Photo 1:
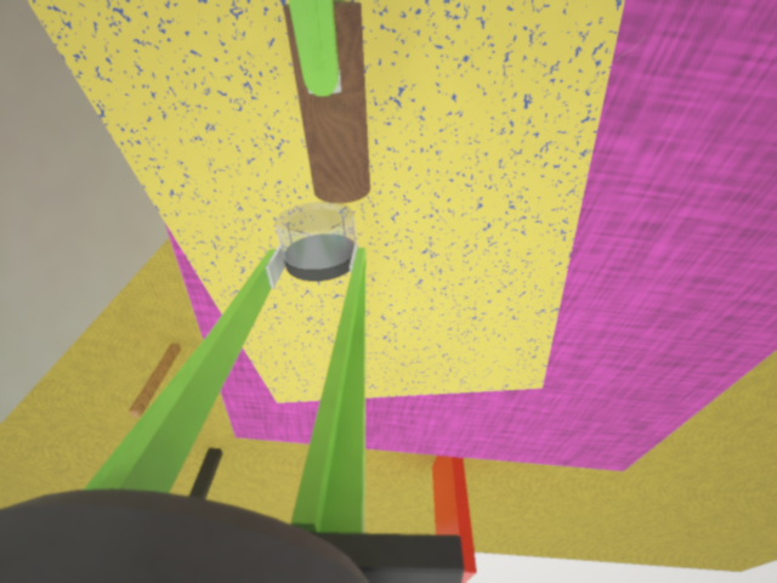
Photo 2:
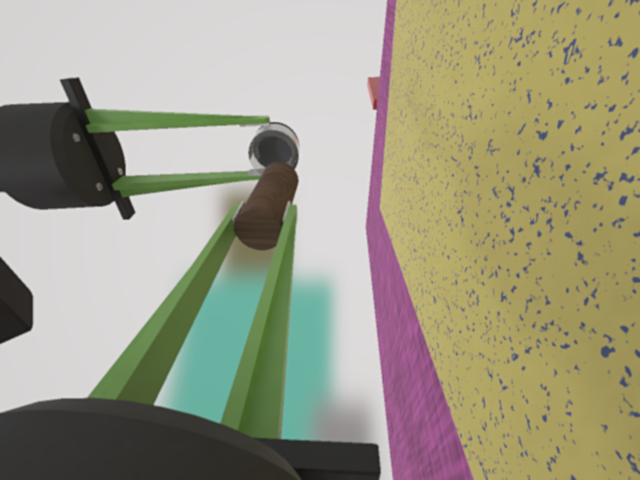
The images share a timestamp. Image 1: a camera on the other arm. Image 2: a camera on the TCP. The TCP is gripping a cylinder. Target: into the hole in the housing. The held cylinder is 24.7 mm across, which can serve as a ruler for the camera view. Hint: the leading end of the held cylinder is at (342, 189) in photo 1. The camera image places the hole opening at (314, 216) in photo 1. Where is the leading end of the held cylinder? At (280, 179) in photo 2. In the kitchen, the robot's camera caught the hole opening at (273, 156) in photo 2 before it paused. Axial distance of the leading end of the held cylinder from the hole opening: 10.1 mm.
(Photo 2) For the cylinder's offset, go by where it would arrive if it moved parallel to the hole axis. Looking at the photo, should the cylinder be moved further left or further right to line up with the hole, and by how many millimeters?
Further left, 8 mm
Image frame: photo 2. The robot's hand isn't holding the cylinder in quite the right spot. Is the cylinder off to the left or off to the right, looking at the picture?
It's off to the right.
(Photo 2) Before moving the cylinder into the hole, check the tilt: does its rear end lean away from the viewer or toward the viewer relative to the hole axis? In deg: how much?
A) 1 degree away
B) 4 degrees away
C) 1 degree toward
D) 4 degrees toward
B
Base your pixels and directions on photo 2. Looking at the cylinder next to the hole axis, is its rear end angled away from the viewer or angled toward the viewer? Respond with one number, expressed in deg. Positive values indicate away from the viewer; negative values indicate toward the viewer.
4
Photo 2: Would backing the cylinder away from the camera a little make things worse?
Yes
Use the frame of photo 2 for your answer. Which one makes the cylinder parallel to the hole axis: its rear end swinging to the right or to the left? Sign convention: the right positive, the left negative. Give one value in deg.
6
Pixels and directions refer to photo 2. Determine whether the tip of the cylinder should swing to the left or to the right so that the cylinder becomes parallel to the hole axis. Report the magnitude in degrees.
6 degrees left
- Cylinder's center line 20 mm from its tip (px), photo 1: (337, 142)
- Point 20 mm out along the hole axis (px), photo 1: (306, 170)
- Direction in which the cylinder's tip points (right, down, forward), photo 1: [0.01, 0.74, 0.68]
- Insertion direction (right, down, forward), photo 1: [0.04, 0.81, 0.58]
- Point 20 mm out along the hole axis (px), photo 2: (270, 166)
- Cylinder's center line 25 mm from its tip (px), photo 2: (273, 196)
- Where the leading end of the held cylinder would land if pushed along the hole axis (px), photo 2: (281, 173)
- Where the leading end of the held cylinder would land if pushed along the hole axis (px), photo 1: (344, 211)
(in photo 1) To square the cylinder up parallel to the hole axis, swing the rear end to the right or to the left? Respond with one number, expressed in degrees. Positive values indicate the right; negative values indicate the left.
0
